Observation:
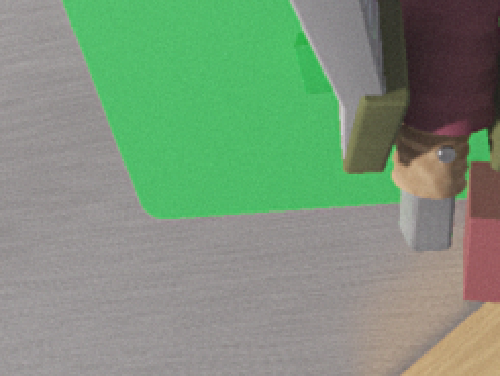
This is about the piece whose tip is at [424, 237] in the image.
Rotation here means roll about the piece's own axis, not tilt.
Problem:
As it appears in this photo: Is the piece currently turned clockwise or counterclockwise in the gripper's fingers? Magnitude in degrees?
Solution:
4 deg counterclockwise
